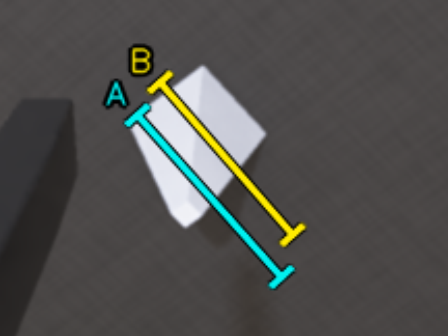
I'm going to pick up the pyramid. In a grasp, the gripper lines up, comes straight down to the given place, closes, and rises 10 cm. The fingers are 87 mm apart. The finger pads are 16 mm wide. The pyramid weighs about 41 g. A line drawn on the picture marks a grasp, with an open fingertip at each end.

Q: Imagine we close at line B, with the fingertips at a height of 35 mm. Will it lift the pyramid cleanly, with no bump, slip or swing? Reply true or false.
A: true
